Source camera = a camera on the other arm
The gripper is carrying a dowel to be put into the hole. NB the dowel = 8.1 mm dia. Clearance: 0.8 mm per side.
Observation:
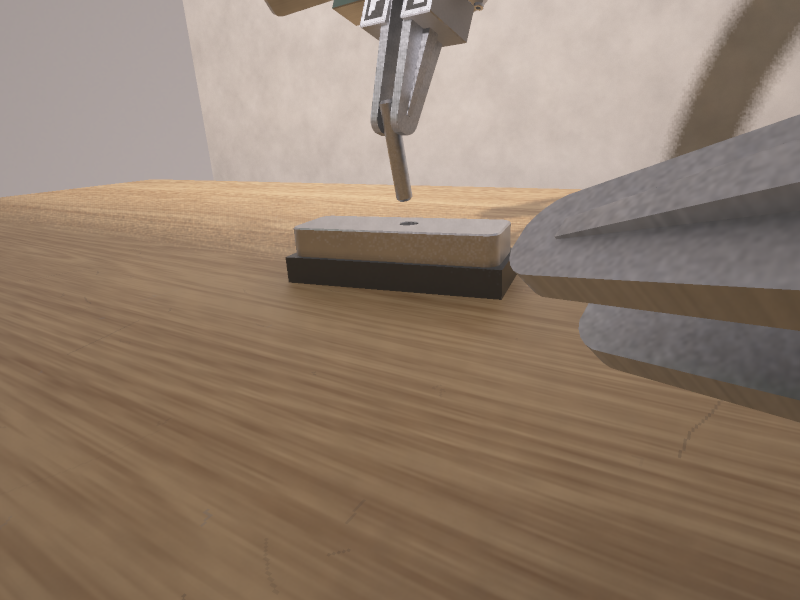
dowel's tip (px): [404, 200]
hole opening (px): [408, 223]
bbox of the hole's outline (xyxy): [399, 221, 418, 225]
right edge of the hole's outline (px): [418, 222]
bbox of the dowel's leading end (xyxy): [399, 198, 410, 201]
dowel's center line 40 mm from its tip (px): [390, 116]
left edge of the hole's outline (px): [399, 223]
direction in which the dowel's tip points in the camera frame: [0.17, 0.90, 0.40]
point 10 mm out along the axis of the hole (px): [407, 203]
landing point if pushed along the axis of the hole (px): [406, 223]
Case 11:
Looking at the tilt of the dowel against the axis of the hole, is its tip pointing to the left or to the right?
right
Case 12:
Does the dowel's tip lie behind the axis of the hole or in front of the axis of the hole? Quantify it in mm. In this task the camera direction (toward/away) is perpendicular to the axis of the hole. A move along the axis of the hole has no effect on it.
Can't tell exactly from this view: probably between 6.0 mm in front and 6.0 mm behind. A closer look or another angle would help.
